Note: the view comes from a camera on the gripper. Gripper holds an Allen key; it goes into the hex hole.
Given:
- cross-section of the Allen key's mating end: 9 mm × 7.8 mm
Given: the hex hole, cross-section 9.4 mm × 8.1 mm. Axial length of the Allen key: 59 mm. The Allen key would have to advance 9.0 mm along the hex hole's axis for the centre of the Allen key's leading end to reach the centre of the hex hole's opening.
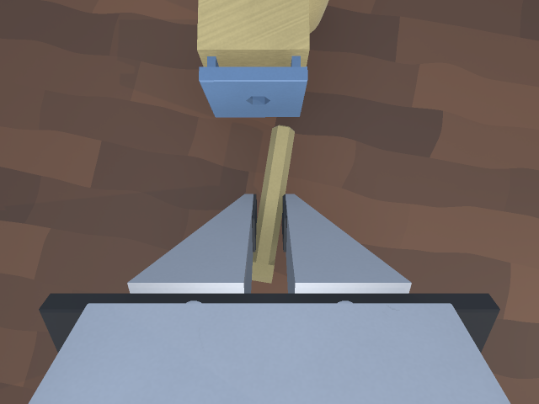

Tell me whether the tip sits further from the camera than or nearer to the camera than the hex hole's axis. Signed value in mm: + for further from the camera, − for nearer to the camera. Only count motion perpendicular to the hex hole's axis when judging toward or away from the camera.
5.8

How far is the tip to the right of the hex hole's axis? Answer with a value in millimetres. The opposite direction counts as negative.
9.8

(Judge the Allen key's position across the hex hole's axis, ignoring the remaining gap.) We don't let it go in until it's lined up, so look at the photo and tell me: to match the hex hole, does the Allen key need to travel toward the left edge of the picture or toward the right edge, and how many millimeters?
Toward the left edge, 9.8 mm

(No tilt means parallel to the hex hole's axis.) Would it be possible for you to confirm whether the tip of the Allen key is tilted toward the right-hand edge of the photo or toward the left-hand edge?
It is tilted toward the right-hand edge.

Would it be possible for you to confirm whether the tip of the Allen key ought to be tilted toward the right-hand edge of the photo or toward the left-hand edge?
It ought to be tilted toward the left-hand edge.
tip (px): [283, 128]
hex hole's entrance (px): [258, 100]
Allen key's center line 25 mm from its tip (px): [273, 190]
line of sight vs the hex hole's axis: 67°
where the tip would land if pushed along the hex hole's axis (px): [283, 106]
